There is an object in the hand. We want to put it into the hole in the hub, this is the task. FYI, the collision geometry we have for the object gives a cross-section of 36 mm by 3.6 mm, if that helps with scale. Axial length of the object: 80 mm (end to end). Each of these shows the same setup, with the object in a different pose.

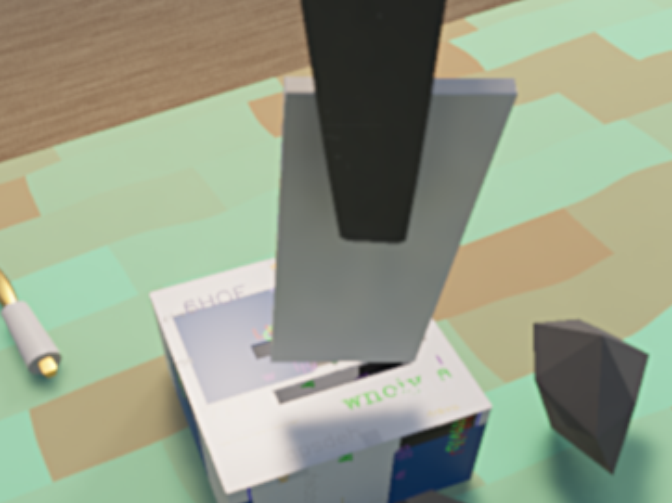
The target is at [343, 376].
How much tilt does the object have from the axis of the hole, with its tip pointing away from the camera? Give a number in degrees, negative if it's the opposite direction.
11
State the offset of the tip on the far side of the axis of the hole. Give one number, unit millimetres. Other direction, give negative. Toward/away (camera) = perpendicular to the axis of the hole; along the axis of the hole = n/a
-4
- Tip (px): [342, 356]
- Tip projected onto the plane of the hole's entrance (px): [341, 387]
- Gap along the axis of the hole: 12 mm

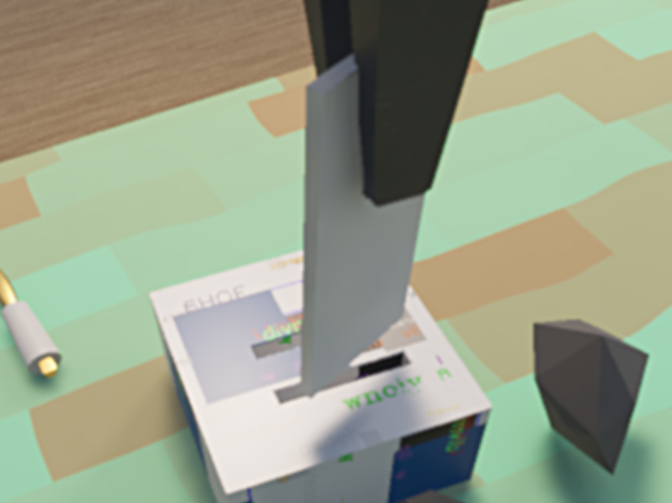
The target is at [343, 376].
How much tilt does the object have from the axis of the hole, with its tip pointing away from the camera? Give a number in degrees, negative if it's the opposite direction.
3
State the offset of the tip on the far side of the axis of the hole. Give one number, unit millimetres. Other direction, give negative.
-1
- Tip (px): [353, 353]
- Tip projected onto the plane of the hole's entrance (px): [351, 381]
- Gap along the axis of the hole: 10 mm

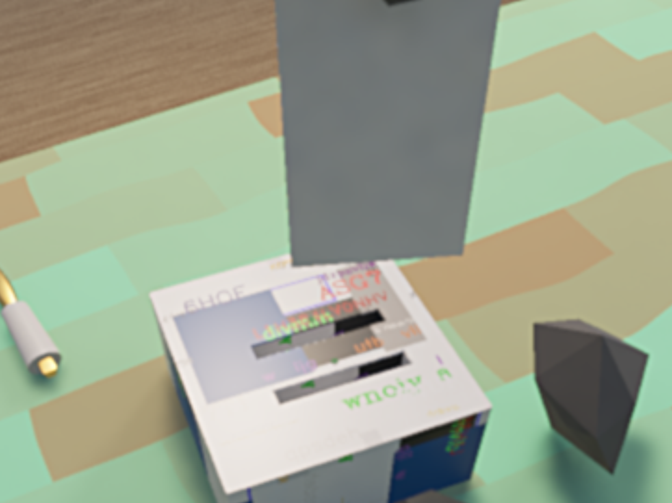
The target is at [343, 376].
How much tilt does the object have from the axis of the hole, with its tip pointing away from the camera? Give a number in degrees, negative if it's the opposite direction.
-3
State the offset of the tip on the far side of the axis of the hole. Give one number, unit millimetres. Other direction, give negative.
-6
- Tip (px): [375, 257]
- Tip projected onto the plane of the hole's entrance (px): [365, 394]
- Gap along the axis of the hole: 45 mm

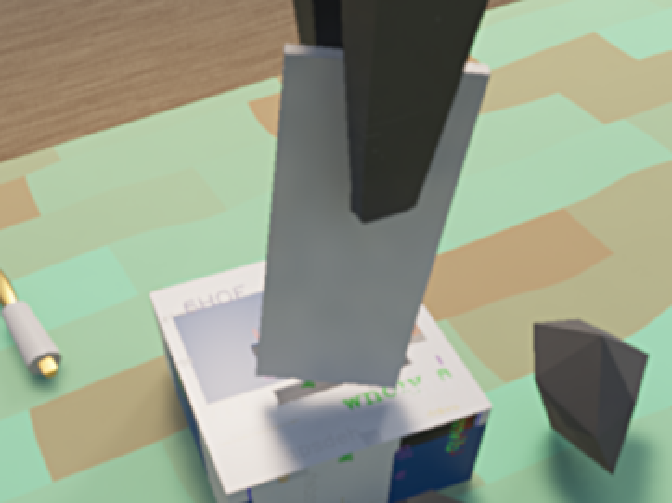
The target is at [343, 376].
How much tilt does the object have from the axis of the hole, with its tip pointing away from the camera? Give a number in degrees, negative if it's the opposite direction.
-3
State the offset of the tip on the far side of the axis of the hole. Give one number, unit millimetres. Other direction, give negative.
-5
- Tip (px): [325, 378]
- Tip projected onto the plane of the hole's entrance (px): [325, 391]
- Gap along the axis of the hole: 5 mm

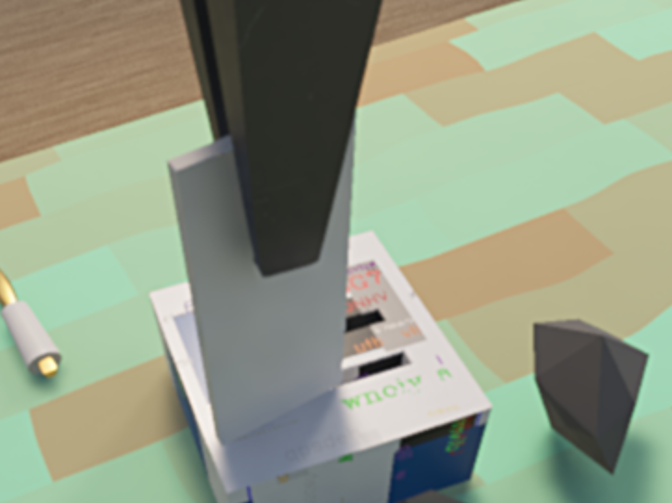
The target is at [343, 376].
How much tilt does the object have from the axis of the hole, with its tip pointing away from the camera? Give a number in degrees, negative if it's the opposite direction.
2
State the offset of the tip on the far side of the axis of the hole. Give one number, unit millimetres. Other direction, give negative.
-11
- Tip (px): [279, 410]
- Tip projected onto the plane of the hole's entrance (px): [279, 411]
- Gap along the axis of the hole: 0 mm

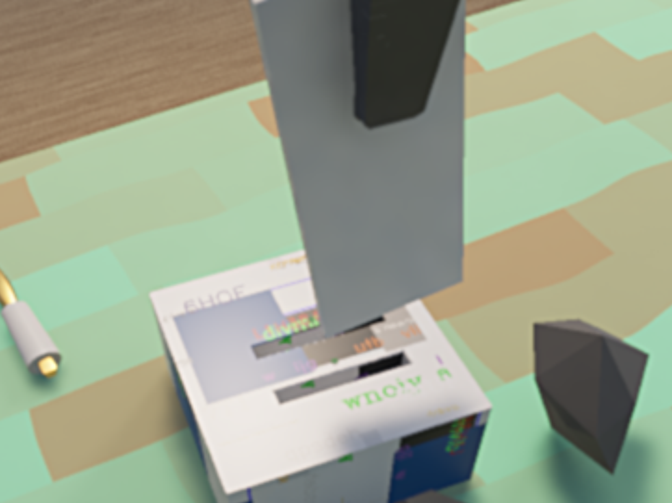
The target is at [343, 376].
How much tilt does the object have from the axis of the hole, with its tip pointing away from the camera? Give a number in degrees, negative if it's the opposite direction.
4
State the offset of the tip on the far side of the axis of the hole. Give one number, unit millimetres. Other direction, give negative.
5
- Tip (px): [391, 305]
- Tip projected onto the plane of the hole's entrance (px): [385, 365]
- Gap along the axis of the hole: 22 mm

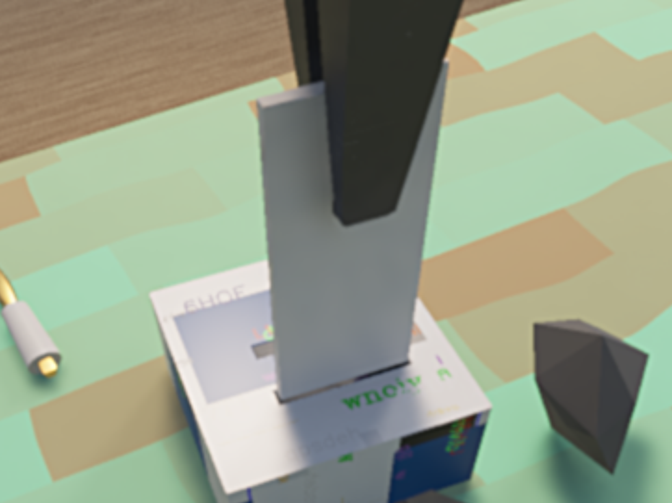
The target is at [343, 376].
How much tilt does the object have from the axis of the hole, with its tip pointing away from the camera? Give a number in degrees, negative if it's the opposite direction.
0
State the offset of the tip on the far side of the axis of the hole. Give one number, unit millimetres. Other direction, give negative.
0
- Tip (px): [343, 375]
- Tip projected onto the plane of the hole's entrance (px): [343, 376]
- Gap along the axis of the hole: 0 mm
